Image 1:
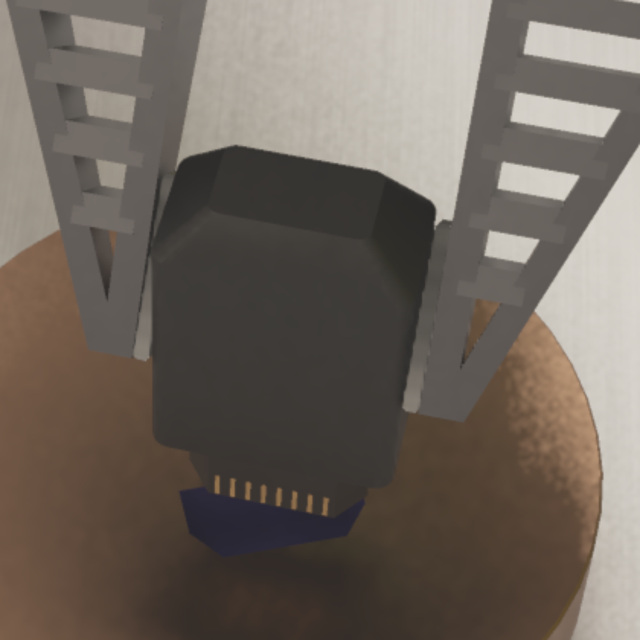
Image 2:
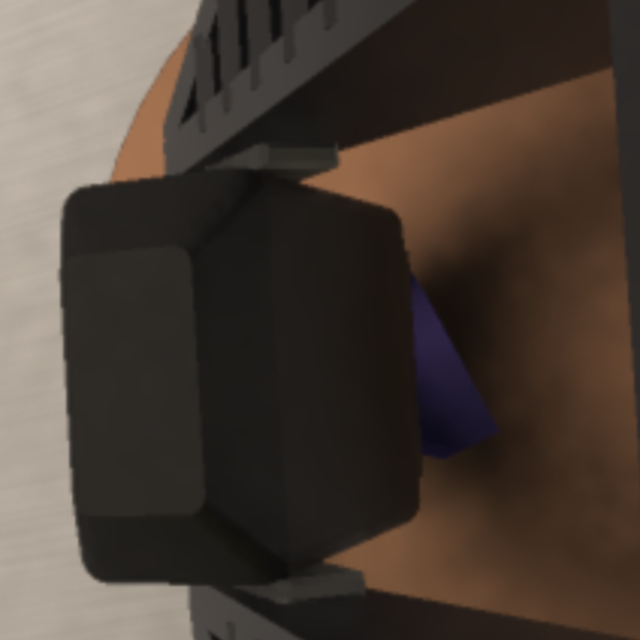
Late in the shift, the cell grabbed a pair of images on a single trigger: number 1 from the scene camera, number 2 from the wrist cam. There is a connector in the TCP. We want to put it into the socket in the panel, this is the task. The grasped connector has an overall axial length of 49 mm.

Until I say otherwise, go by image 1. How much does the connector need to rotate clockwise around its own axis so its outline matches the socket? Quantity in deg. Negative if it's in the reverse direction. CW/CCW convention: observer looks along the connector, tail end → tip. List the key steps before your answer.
Across its tip, its midline runs from x=191, y=454 to x=369, y=489
Matched to the socket, that would run from x=190, y=486 to x=368, y=457
So it's rolled about 25° clockwise
=> -25
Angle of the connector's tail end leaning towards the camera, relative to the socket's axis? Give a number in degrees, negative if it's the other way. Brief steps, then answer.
If it were straight, the connector would be seen about 35° from end-on
It's seen about 35° from end-on
Its tail end leans 35 - 35 = 0°
=> 0
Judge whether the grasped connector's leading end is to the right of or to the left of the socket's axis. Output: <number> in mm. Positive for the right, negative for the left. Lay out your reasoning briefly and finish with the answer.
Tip at x=279, y=471, socket at x=275, y=511
Gap along the axis ≈ 9.6 mm
Pushed straight in, it lands at x=277, y=517
Its miss has a component of 2.1 px to the right
Scale that way ≈ 8.45 px/mm
Offset = 2.1 / 8.45 = 0.2 mm
=> 0.2
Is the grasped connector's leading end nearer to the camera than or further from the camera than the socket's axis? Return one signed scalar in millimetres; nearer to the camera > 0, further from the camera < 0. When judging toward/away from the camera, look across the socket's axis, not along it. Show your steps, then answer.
Image 1: tip at x=279, y=471, socket at x=275, y=511
Image 2: tip at x=365, y=365, socket at x=402, y=359
Let g be the gap along the axis, d the offset away from image 1's camera, and s the offset to the right in image 1
s ≈ 0.2 mm
In image 1 it looks 4.5 mm out along the axis: 0.56 g + 0.83 d = 4.5
In image 2 it looks 3.4 mm out along the axis: 0.27 g - 0.95 d - 0.17 s = 3.4
Solving: g = 9.4 mm, d = -0.9 mm
=> 0.9
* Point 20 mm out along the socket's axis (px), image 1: x=280, y=412
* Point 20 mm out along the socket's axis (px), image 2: x=338, y=362
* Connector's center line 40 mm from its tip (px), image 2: x=191, y=378
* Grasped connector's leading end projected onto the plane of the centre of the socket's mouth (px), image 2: x=394, y=364
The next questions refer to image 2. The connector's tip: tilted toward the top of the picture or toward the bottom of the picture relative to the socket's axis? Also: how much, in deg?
0°
